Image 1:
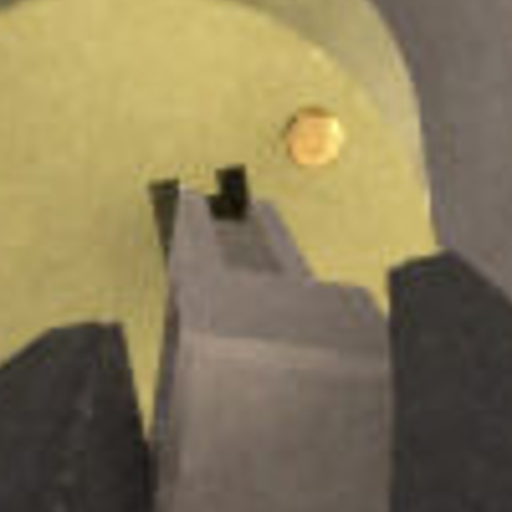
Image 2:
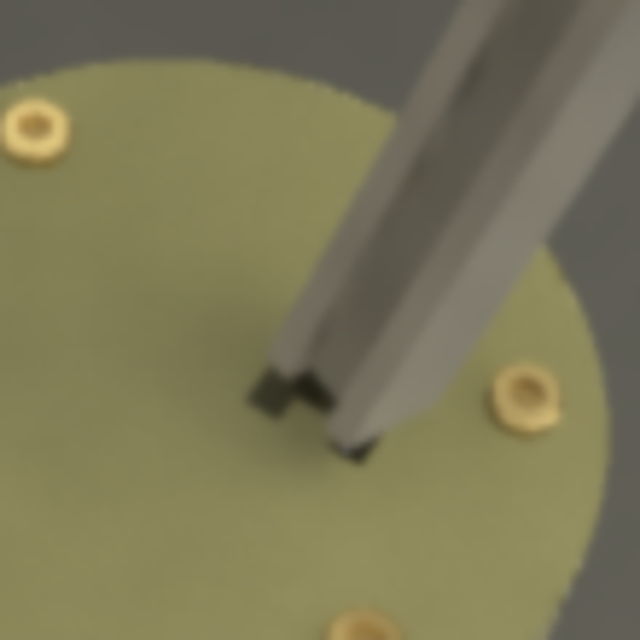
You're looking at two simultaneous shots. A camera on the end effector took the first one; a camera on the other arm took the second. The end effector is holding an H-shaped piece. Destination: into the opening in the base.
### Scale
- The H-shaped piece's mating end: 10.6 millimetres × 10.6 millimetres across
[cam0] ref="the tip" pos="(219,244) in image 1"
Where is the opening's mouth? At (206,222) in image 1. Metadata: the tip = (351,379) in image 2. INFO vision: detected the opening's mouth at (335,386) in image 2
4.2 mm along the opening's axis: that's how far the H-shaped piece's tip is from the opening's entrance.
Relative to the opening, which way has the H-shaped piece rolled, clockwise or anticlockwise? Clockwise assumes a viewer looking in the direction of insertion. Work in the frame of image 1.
Clockwise
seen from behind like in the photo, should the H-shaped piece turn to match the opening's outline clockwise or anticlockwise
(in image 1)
anticlockwise
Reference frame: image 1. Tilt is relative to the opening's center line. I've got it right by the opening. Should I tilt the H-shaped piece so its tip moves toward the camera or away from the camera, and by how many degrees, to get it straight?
Tip toward the camera, 14°
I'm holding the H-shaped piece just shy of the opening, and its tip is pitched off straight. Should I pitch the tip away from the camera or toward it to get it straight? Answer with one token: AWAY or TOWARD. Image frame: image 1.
TOWARD
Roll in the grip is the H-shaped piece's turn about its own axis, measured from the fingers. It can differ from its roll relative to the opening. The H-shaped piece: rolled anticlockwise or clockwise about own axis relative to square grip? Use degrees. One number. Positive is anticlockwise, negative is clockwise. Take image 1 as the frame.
-19
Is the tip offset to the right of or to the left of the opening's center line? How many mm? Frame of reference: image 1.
Right, 2 mm
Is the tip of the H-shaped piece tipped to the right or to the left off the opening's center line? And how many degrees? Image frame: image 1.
Left, 4 degrees
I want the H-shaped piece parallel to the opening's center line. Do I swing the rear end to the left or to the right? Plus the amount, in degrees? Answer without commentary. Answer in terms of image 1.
Left, 4 degrees
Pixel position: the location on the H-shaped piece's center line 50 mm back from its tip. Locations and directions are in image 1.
(246,341)
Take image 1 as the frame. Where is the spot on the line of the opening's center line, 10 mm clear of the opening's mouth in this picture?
(198,256)
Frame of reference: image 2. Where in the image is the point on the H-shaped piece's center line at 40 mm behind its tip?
(552,49)
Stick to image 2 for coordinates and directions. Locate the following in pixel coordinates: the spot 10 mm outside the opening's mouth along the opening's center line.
(350,319)
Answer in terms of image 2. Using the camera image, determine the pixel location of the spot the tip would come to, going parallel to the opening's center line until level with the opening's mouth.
(345,406)
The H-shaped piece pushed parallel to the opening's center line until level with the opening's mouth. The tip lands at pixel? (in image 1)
(222,230)
